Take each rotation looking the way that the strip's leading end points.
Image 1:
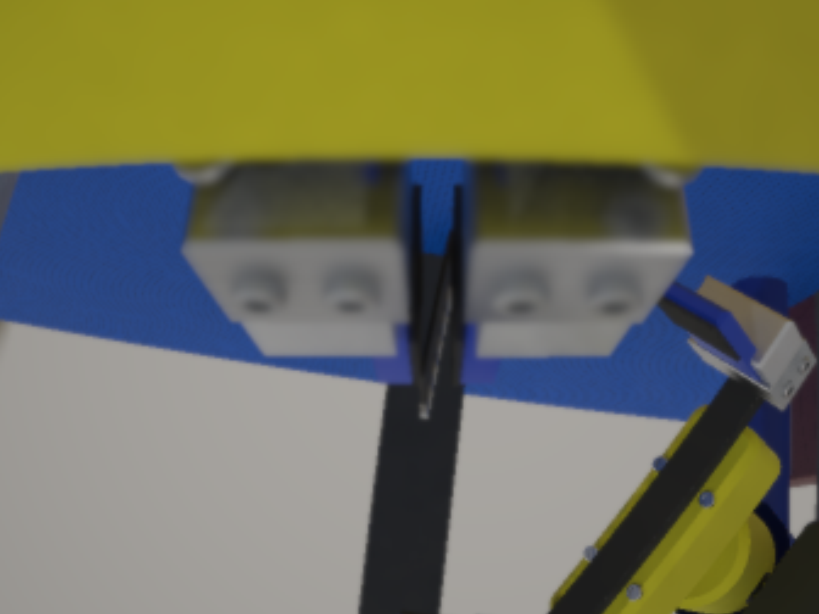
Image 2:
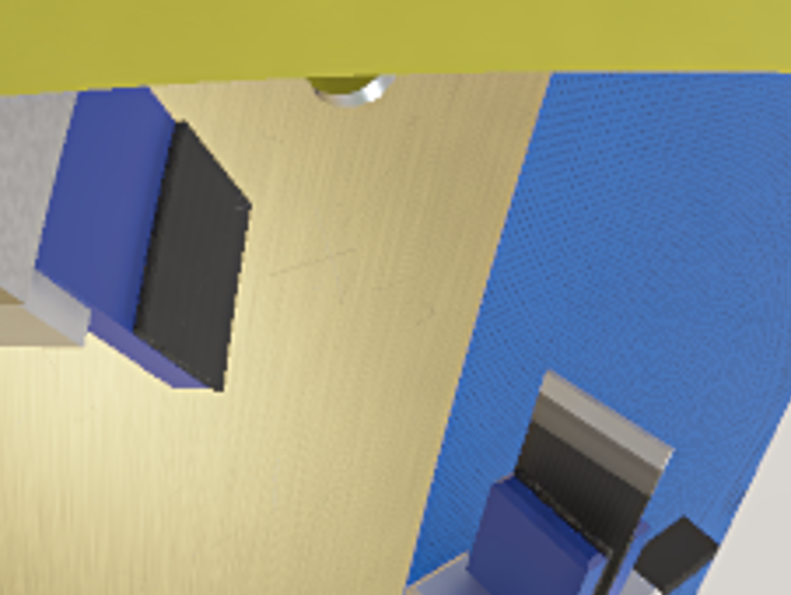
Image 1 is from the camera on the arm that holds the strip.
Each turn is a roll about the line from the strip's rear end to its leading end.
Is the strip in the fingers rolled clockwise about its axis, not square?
yes
